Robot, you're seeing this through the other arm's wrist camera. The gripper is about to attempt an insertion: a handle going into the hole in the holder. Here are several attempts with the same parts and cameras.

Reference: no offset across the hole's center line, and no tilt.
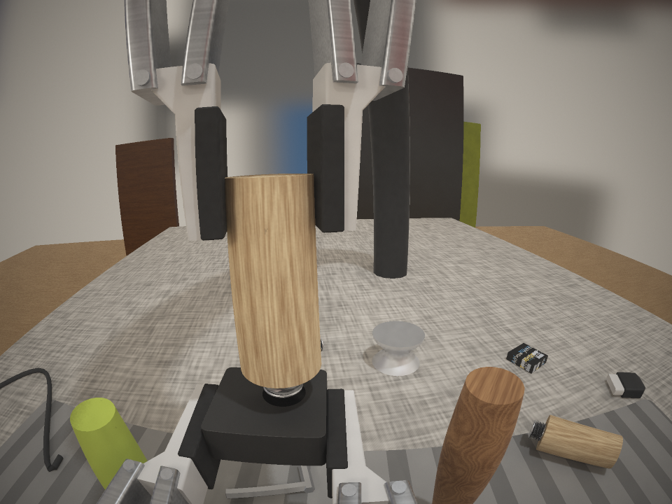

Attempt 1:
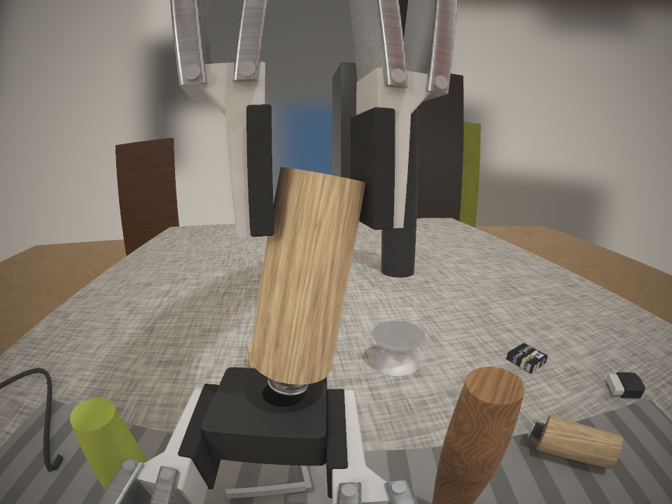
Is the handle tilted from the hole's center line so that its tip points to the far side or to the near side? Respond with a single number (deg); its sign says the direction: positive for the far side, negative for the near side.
-2
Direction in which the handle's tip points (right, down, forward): [-0.19, 0.96, 0.20]
